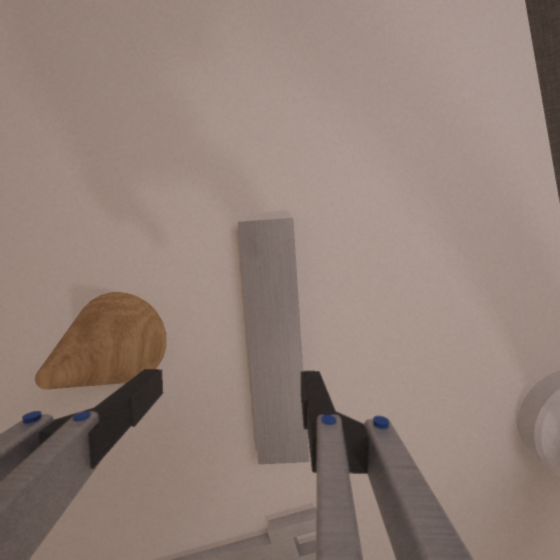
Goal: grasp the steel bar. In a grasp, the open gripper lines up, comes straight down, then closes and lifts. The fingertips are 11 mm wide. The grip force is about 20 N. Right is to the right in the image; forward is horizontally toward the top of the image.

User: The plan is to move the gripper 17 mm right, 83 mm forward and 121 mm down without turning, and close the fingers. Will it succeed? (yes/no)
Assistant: no
